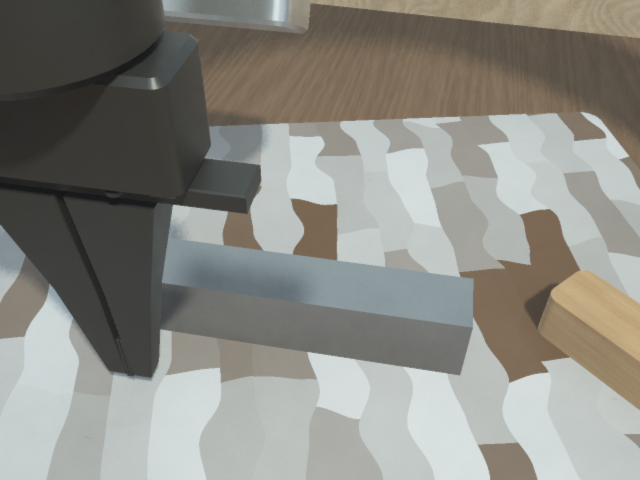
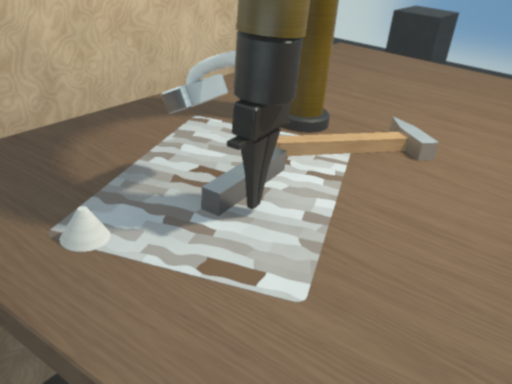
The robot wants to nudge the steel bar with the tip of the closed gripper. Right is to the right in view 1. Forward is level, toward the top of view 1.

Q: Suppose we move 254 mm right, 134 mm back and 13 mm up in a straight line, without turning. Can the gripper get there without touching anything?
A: Yes
